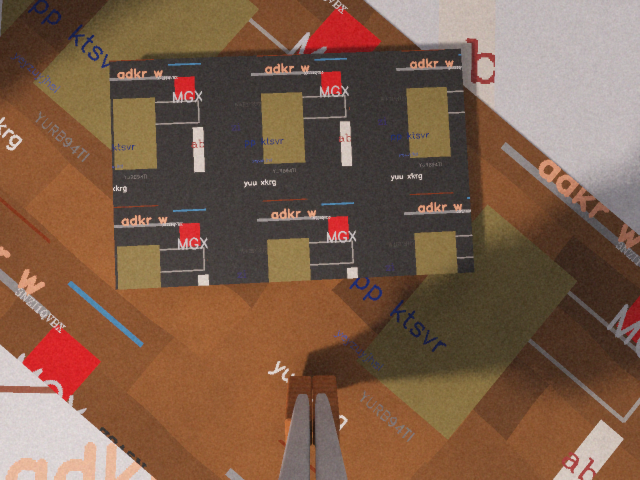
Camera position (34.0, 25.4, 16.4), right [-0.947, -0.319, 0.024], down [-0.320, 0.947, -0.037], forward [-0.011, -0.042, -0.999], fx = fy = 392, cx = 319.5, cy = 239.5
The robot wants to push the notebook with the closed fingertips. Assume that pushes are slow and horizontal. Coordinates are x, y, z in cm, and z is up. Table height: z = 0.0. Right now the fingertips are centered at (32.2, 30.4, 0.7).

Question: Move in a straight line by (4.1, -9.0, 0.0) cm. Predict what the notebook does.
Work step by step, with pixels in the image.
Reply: The push goes from (312, 388) to (288, 141).
In the image, it goes mostly up.
The center of mass is at (292, 169).
The push's line passes through the center of mass.
Pushing up, through the center of mass, slides it with almost no turn.
Answer: It slides along with almost no turn.

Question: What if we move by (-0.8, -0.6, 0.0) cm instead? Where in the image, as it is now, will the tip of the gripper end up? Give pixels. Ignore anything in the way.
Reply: (334, 380)
